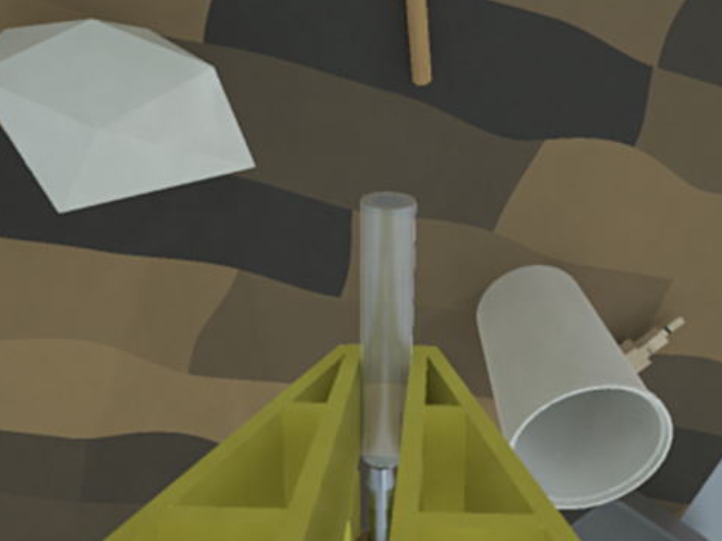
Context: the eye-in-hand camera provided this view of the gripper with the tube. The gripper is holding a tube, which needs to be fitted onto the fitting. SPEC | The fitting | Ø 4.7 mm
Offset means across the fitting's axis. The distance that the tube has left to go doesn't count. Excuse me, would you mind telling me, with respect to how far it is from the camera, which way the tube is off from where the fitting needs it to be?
Too near the camera
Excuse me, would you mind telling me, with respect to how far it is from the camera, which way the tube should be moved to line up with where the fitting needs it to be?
Farther from the camera
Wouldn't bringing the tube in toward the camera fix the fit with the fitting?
No
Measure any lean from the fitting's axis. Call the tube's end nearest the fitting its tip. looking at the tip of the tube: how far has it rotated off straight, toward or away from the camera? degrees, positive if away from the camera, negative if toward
+7°
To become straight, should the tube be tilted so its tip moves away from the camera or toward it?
It should be tilted so its tip moves toward the camera.
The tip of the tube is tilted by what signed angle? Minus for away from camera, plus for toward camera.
-7°
